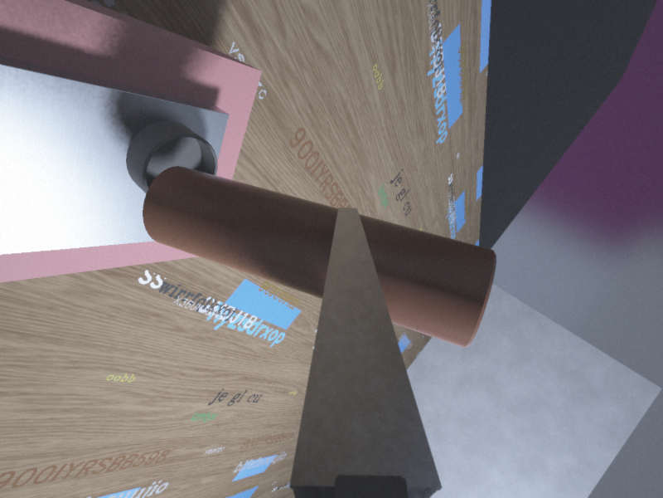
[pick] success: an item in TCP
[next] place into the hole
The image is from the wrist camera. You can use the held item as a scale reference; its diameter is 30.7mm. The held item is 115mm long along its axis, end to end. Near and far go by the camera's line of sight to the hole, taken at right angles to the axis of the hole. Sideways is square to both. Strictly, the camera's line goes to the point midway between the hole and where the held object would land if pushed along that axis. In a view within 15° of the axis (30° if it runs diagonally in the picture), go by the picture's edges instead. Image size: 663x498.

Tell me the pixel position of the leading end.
(174, 205)

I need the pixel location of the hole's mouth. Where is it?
(183, 172)

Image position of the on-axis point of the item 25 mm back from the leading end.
(229, 222)

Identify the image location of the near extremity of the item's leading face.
(150, 184)

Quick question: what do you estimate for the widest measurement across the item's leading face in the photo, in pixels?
80

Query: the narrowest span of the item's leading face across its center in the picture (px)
55

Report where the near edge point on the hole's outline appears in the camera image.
(158, 149)

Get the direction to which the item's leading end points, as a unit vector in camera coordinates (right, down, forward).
[-0.92, -0.28, 0.27]

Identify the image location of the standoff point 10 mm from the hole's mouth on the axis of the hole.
(195, 182)

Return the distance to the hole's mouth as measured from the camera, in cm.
17.4 cm

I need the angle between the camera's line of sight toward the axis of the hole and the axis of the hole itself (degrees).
37.4

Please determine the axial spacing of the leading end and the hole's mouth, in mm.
17

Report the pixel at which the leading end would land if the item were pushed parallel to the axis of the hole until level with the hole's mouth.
(153, 186)

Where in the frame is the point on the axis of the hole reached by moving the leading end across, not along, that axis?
(204, 190)

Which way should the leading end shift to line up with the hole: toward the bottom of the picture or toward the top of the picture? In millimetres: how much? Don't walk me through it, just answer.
12 mm up

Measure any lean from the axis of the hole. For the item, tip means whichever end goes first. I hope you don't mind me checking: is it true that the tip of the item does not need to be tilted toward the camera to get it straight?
Yes

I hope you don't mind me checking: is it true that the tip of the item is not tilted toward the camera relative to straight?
No

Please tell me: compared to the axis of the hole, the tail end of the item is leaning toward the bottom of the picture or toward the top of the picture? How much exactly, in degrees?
20.7 deg up

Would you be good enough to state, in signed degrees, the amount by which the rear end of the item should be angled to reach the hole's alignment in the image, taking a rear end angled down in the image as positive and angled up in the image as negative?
+20.7°

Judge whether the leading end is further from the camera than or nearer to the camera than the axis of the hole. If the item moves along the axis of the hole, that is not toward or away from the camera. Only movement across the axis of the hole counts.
Nearer
